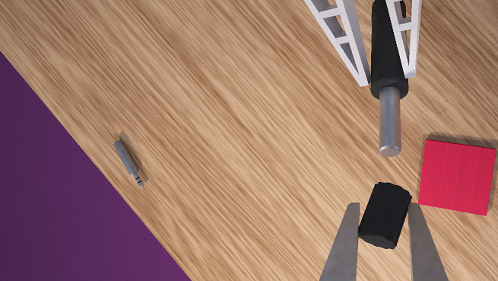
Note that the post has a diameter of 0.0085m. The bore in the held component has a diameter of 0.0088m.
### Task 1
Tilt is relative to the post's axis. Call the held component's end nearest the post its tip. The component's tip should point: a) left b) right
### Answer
a

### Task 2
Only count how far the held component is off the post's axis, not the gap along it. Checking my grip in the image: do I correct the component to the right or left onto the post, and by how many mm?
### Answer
Left, 1.0 mm

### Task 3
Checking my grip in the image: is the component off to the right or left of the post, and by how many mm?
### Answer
Right, 1.0 mm
